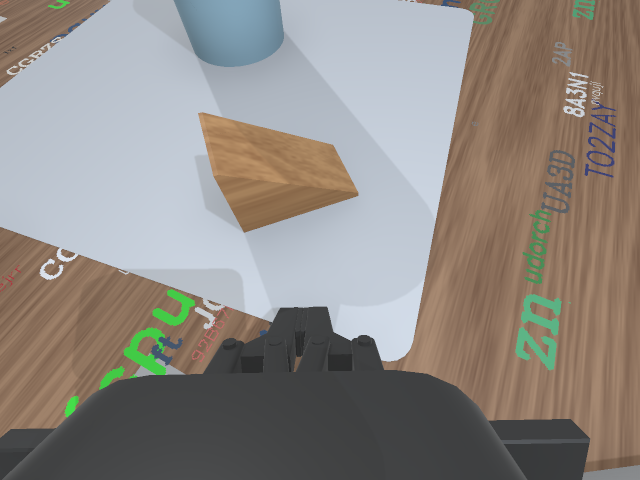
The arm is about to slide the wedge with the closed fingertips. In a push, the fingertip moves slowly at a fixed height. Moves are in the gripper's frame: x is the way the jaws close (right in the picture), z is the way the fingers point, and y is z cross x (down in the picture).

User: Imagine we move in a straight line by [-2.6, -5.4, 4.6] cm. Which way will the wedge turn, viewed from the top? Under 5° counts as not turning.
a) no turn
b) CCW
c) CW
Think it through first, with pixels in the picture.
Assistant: The push goes from [304, 318] to [258, 190].
In the picture, it goes mostly up.
The center of mass is at [270, 174]. Projected to the push's height, it's at [272, 180].
The push's line passes left of the center of mass.
Pushing up, left of the center of mass, turns it clockwise.
Answer: c
